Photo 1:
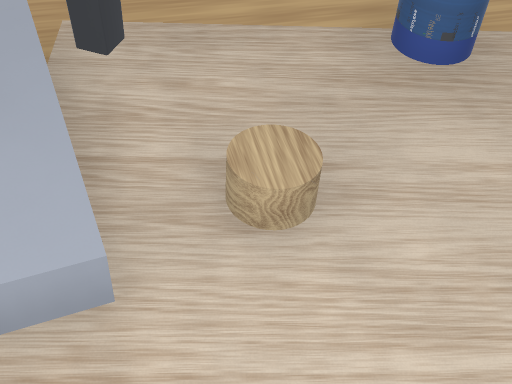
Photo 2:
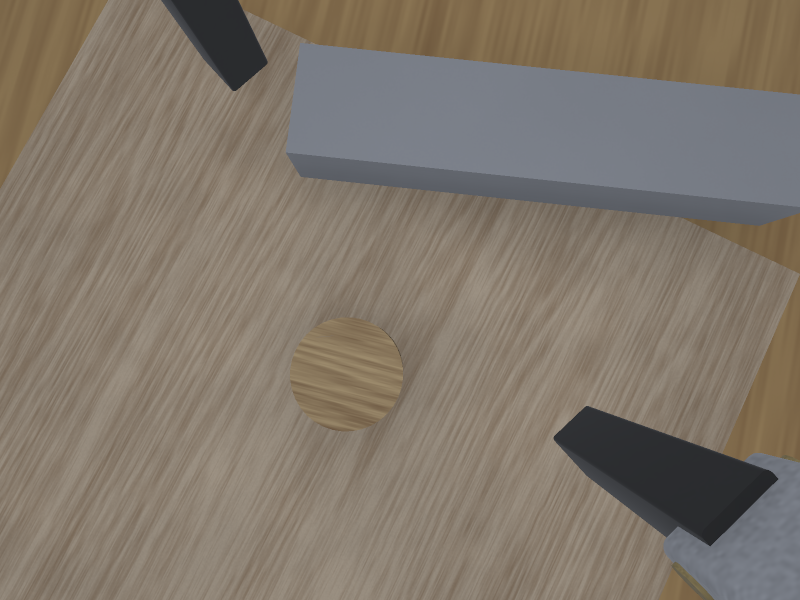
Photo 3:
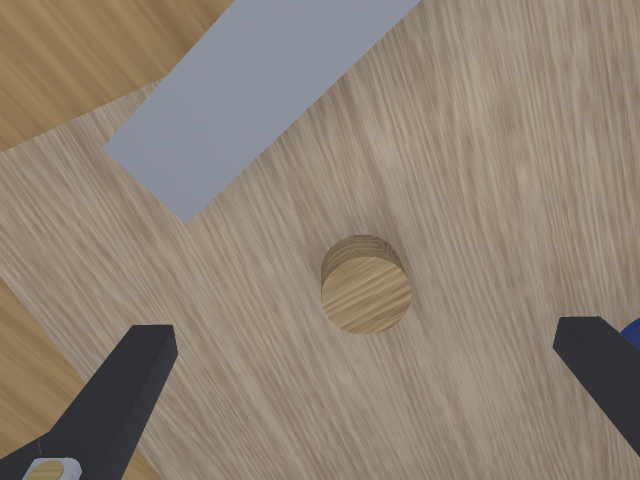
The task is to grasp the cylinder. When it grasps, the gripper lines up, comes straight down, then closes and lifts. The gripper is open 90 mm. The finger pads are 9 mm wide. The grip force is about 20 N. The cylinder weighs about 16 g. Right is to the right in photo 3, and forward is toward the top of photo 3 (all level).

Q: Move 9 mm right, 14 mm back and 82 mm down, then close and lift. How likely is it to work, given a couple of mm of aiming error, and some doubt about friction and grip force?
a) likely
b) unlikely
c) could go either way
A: b

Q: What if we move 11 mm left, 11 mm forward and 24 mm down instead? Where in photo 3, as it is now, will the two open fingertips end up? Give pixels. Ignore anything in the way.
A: [158, 254] and [481, 248]

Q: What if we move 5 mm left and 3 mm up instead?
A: [148, 349] and [540, 342]
